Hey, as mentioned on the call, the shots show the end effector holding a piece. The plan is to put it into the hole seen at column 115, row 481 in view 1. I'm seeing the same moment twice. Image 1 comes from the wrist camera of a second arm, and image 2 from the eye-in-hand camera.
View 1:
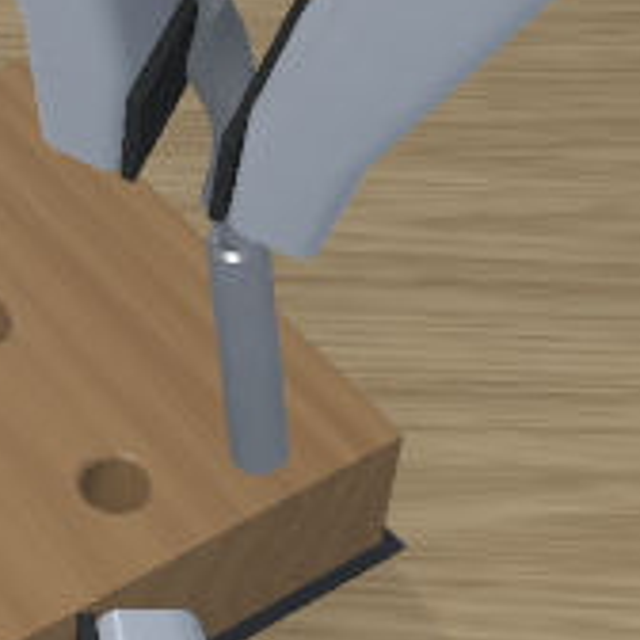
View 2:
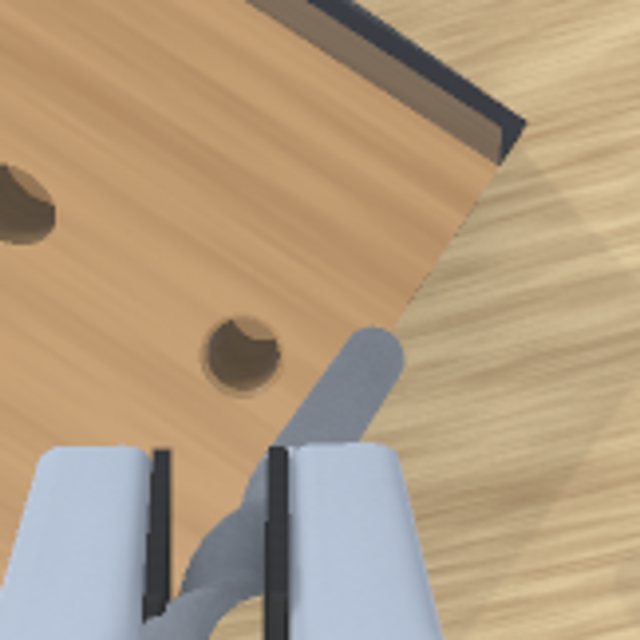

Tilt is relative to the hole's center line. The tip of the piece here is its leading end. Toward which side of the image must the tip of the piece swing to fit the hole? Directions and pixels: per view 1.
Left
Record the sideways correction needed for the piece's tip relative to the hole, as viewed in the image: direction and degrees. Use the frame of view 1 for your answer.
Left, 10°
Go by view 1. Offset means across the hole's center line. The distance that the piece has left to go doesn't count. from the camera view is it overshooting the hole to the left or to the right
to the right
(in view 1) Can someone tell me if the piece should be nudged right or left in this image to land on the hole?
It should be nudged left.
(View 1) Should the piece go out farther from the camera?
Yes
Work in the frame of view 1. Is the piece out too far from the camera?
No
